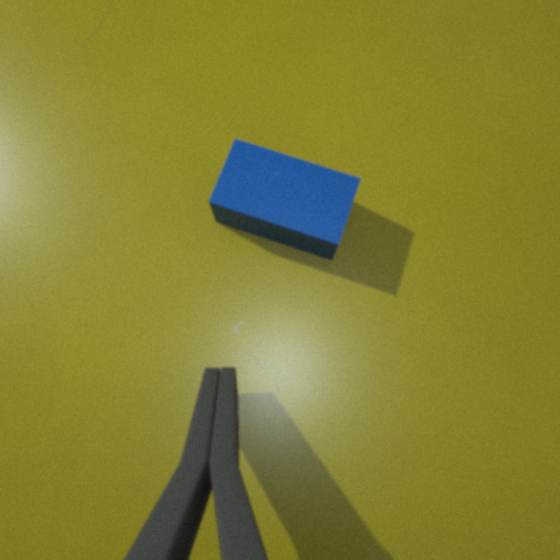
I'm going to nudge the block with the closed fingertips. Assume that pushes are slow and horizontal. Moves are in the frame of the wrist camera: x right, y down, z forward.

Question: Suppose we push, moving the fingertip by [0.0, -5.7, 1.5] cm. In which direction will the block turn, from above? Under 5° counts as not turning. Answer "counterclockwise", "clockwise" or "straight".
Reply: clockwise
